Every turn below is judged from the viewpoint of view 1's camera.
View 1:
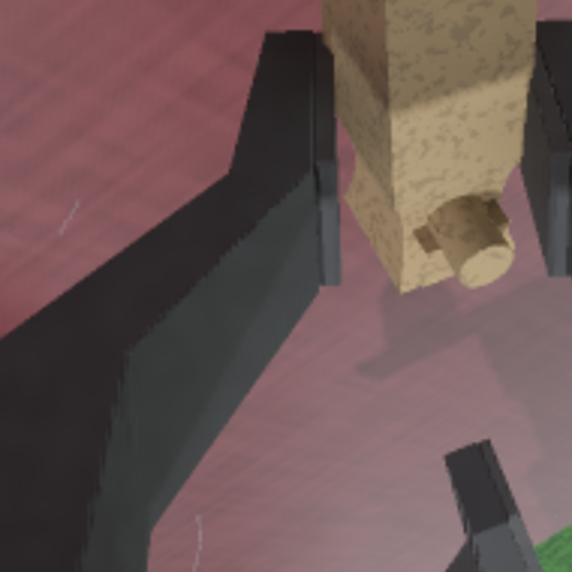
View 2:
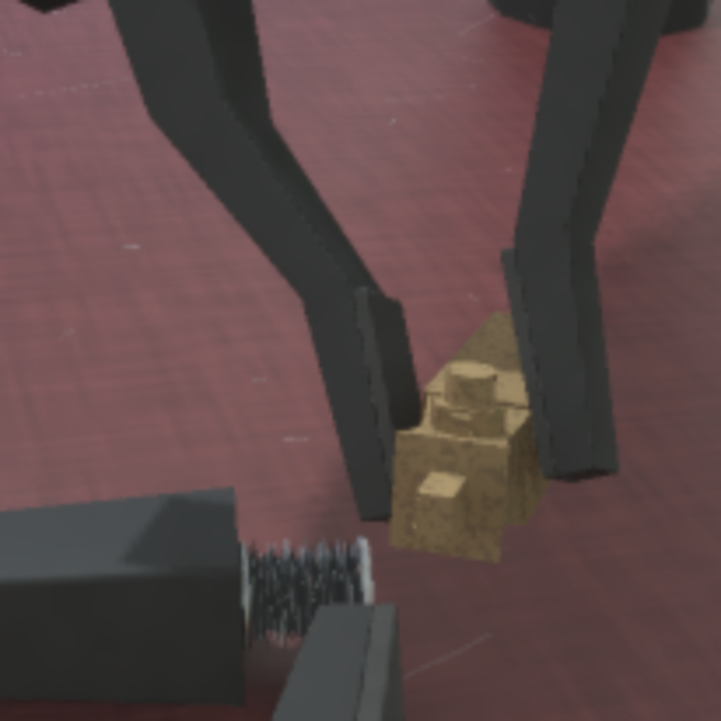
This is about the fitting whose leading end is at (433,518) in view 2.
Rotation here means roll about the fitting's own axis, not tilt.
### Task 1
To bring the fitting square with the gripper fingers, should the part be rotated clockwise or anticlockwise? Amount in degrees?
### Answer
Clockwise, 22 deg

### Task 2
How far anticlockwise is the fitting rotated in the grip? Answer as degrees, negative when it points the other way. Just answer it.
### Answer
22

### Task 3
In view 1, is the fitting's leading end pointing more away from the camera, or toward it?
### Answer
Away
